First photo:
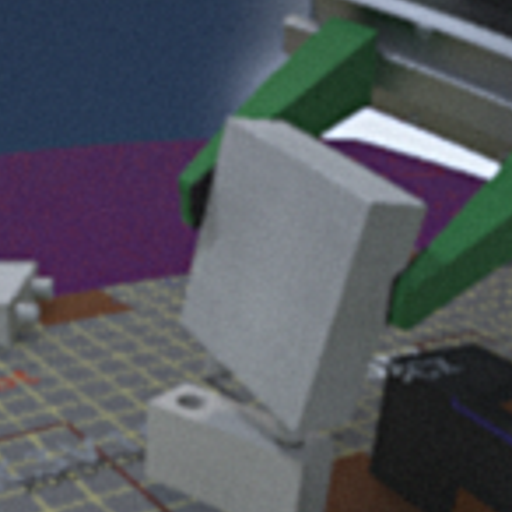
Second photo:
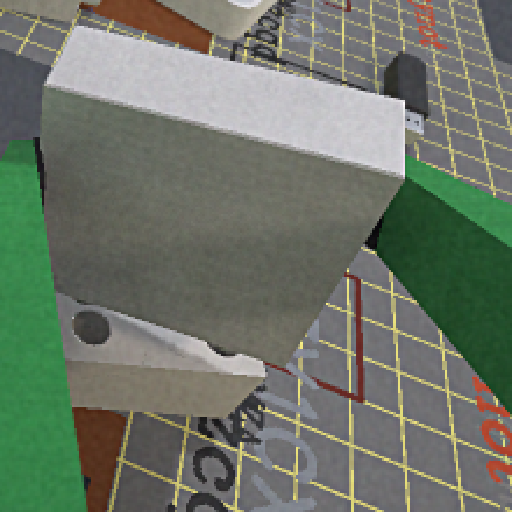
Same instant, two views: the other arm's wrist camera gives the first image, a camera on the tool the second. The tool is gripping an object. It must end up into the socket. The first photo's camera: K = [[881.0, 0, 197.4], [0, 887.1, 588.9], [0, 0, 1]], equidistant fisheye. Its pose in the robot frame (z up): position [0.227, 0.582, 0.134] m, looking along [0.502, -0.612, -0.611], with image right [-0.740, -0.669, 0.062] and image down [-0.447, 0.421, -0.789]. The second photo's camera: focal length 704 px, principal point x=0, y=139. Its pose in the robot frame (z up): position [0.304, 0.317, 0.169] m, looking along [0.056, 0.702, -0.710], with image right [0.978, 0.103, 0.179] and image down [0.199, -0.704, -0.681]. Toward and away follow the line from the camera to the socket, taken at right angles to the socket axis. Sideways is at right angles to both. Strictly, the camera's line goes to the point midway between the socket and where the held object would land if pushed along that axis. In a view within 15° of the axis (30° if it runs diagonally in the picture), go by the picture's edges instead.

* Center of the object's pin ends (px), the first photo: x=251, y=399
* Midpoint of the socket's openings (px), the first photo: x=240, y=419
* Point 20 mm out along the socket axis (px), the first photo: x=246, y=352
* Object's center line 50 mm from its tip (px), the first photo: x=300, y=230
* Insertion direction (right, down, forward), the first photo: [-0.06, 0.79, 0.61]
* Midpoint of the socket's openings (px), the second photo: x=158, y=332
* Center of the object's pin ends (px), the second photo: x=154, y=312
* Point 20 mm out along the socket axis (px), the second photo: x=189, y=288
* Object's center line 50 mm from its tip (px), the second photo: x=197, y=170
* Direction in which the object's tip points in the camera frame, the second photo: [0.00, 0.69, 0.72]
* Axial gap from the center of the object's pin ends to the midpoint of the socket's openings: 7.6 mm
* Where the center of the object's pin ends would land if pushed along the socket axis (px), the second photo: x=143, y=328
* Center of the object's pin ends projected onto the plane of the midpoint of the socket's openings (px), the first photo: x=249, y=424
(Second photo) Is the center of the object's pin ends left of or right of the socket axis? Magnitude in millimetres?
Left, 3.3 mm
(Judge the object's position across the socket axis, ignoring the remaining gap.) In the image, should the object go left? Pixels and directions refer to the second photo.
No
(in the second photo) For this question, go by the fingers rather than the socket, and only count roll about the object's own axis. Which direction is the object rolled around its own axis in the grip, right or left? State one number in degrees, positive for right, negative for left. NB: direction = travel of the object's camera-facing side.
-21
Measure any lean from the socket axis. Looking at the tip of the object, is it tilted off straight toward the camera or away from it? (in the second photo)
Away
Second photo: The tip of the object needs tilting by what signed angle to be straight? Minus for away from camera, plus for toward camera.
+6°
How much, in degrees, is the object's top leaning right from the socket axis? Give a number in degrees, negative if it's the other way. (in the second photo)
-8
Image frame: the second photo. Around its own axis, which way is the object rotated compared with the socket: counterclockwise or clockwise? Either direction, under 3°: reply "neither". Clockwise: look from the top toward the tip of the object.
Clockwise
